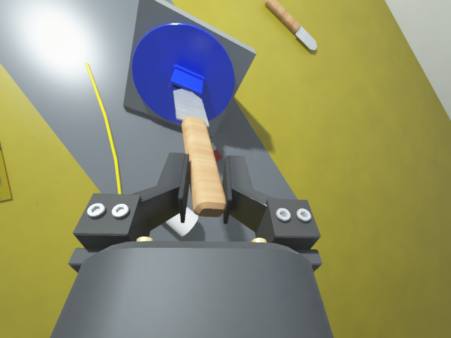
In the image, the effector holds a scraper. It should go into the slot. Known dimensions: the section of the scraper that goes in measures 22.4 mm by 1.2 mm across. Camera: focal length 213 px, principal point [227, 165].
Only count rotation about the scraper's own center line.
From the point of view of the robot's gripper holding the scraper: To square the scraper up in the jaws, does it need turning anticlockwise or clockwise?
Anticlockwise
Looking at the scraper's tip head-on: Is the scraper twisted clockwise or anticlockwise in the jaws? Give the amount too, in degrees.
Anticlockwise, 20 degrees
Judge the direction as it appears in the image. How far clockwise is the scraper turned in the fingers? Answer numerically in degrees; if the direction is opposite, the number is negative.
20
